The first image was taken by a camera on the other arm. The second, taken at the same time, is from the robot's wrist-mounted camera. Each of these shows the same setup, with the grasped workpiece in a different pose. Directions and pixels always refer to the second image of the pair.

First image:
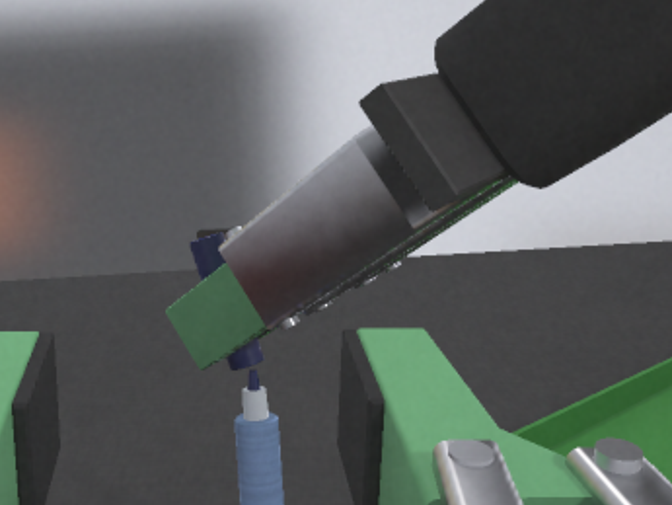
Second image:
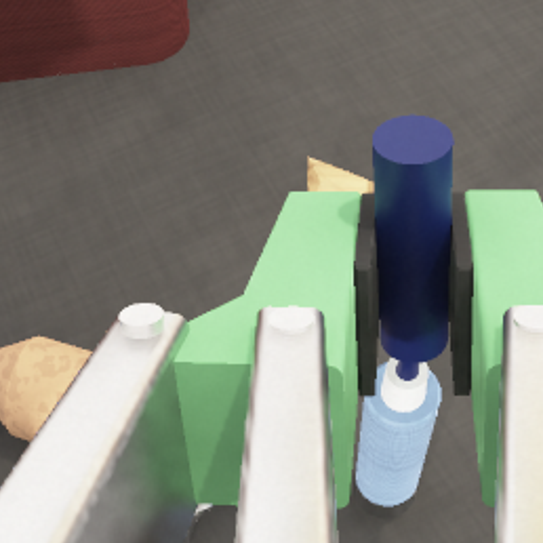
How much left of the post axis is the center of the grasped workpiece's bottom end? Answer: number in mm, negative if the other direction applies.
-0.1
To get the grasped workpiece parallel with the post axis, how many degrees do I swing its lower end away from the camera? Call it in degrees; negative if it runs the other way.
12.9

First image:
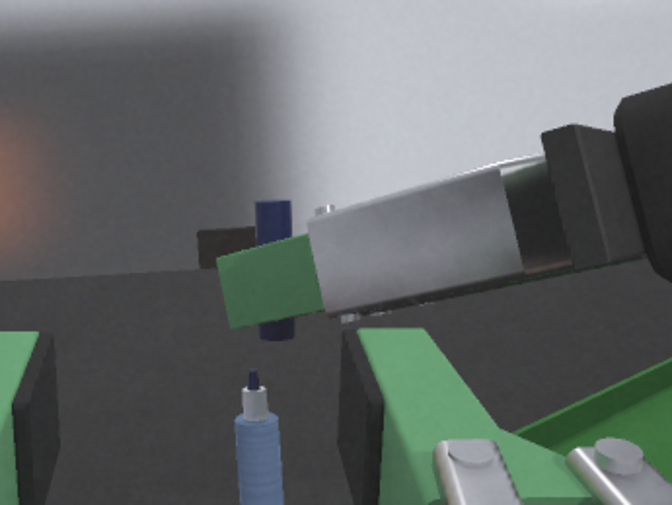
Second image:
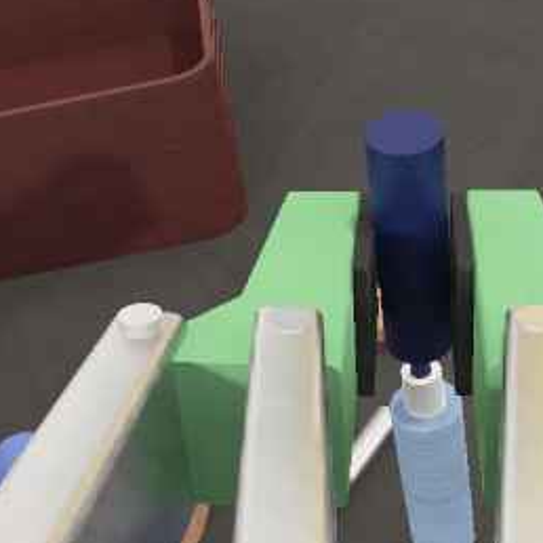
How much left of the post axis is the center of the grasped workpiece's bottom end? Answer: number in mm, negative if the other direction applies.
-0.3
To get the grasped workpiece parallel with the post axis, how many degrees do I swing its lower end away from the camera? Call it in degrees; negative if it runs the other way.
-1.3

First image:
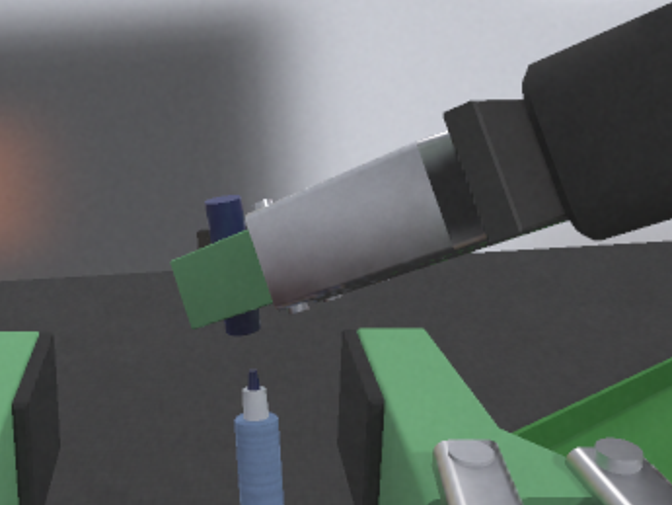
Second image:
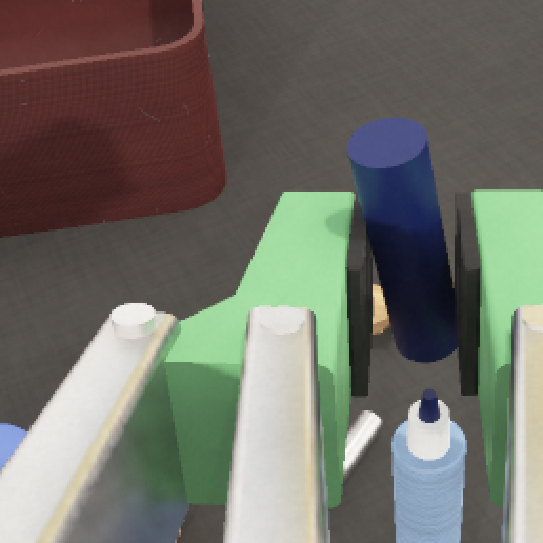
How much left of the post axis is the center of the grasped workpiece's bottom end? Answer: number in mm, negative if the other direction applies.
0.2
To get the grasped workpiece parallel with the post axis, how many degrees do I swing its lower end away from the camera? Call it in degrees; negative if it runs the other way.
0.1

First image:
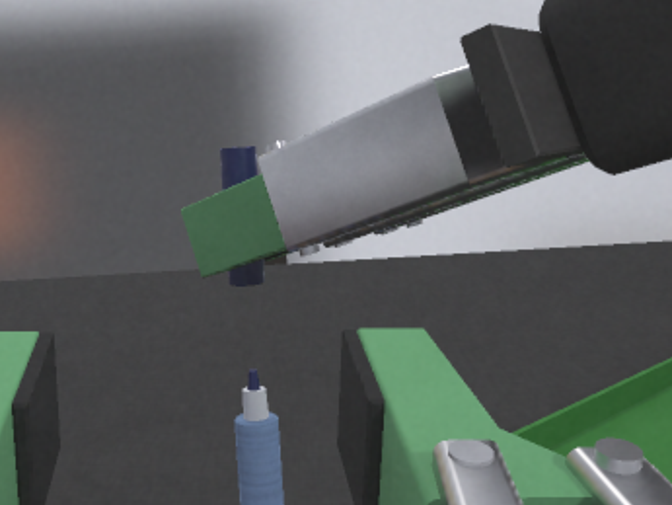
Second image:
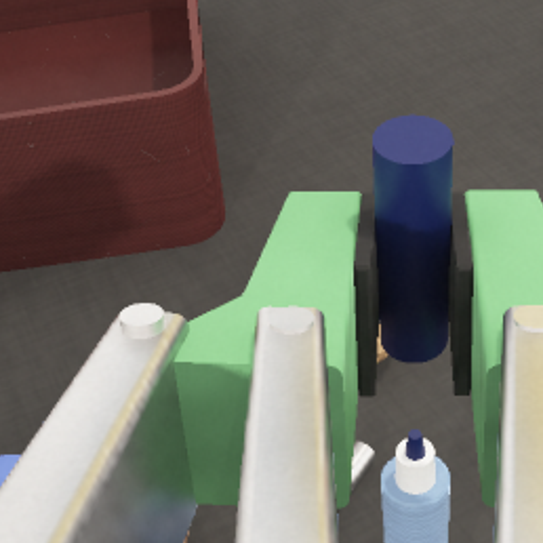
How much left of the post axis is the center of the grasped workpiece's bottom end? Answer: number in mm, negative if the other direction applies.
0.0
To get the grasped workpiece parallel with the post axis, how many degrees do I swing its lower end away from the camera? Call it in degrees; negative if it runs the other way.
0.0

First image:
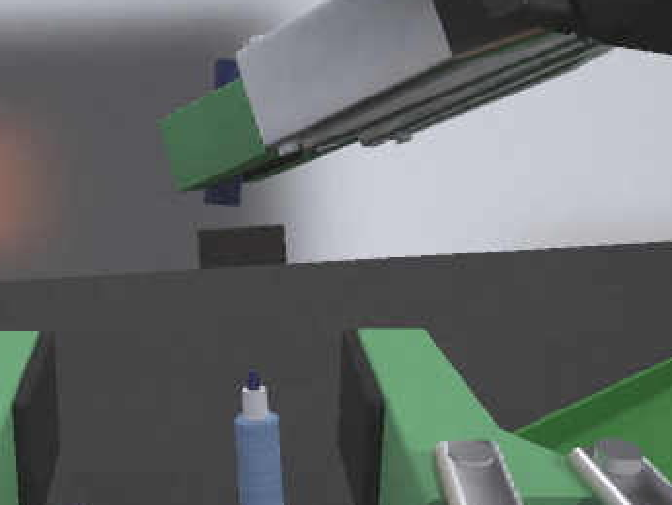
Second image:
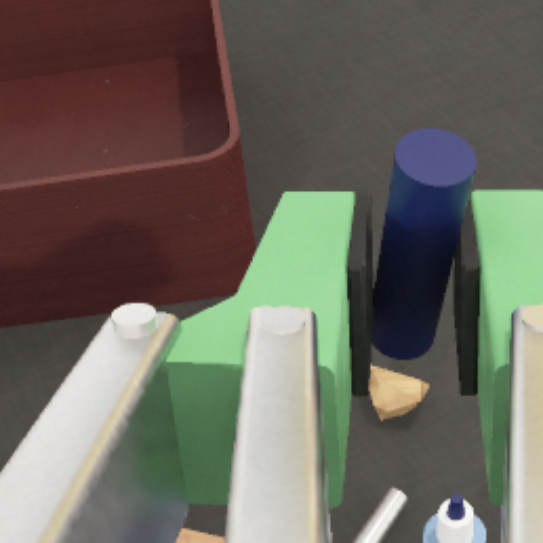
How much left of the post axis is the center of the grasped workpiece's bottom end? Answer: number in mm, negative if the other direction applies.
9.1
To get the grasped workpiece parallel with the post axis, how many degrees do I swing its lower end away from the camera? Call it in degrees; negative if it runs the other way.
-5.8

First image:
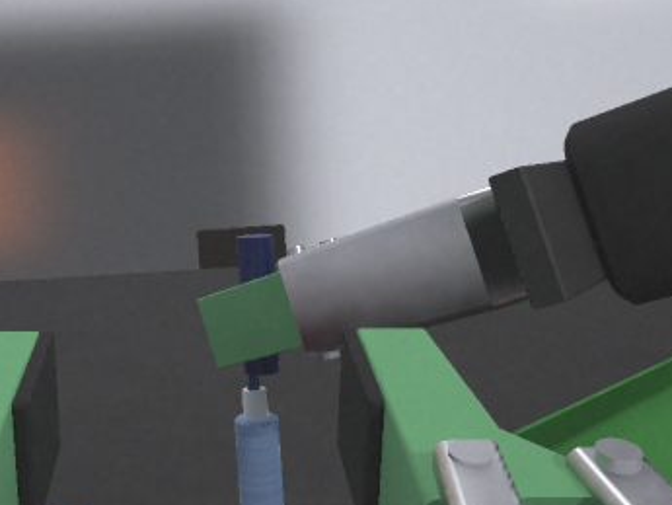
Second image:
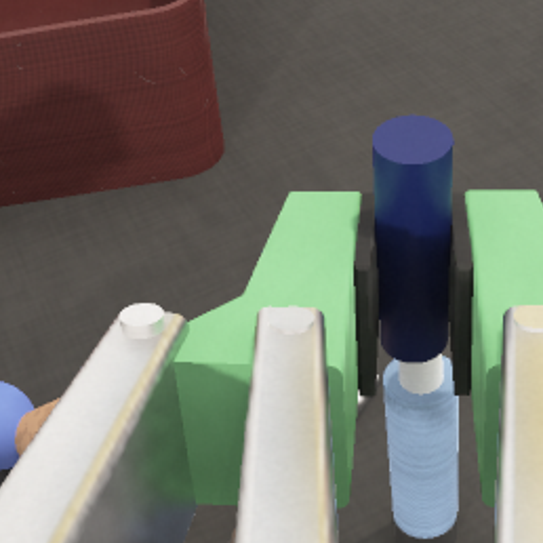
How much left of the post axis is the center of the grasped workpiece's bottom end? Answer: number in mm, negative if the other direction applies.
0.9
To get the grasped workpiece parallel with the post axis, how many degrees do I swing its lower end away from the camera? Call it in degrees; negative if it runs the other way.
0.0
